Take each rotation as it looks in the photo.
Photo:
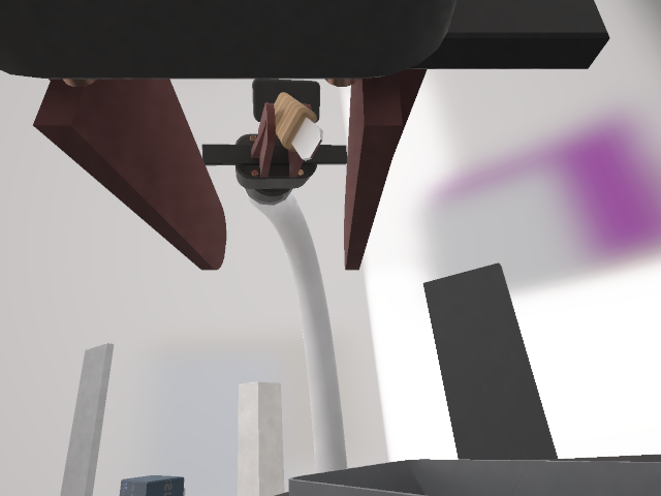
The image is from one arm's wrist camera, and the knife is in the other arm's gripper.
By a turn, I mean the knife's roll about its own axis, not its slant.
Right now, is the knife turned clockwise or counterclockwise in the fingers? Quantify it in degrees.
clockwise, 30 degrees

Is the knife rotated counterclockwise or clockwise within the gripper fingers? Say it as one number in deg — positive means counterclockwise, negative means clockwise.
-30
